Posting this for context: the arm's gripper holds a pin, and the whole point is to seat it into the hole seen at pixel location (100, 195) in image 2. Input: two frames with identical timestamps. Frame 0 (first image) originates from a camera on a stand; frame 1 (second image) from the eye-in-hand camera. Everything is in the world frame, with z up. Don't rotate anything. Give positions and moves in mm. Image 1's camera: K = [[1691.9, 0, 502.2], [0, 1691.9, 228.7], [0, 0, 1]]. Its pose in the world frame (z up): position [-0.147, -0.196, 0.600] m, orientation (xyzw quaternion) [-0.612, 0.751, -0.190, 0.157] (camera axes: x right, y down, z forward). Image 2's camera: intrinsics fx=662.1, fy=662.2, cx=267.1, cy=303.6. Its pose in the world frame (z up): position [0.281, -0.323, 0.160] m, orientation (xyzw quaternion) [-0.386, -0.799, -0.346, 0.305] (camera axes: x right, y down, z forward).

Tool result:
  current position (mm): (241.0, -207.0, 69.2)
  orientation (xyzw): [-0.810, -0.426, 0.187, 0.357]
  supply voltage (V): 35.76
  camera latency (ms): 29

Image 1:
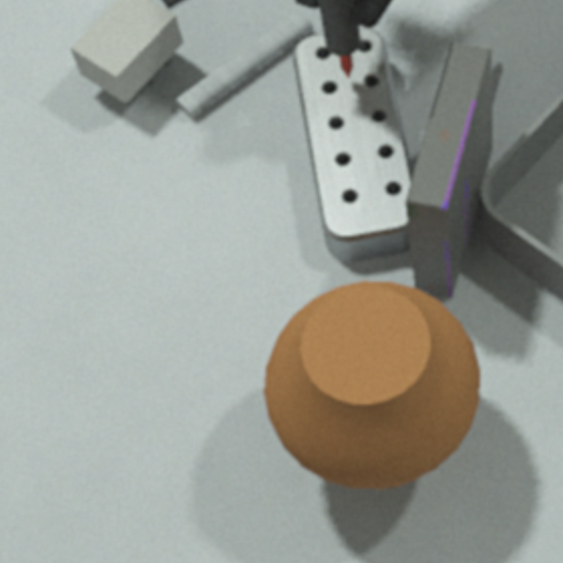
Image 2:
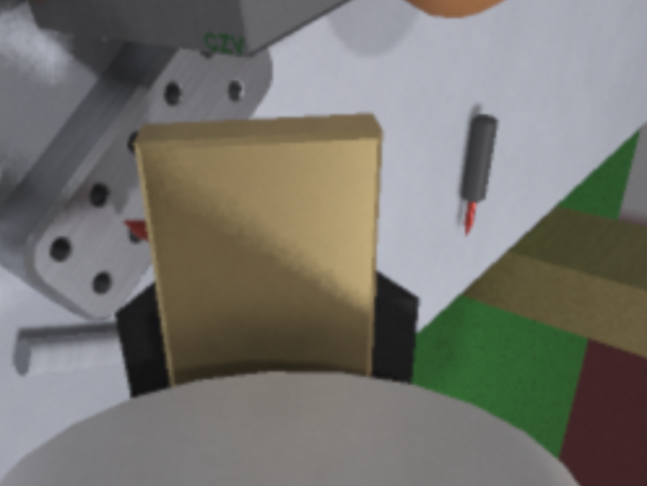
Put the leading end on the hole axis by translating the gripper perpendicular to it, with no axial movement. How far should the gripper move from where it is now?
(-1.4, -9.1, 0.0)

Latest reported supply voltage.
35.76 V
